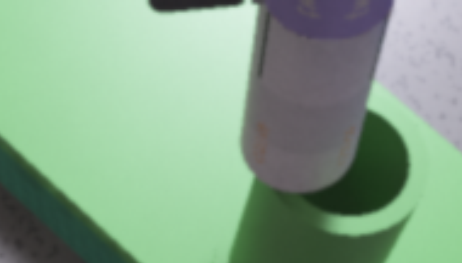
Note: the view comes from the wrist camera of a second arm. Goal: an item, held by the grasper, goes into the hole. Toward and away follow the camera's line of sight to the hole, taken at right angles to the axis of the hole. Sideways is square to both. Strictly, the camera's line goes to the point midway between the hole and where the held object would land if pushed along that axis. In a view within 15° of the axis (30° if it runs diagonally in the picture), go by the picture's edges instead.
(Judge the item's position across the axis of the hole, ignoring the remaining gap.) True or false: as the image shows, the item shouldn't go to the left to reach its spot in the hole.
True

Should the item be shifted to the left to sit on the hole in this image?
No

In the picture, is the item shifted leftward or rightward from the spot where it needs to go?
It's shifted leftward.

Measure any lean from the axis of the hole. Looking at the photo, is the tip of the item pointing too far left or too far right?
It's pointing too far right.

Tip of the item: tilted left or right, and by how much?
Right by 5°
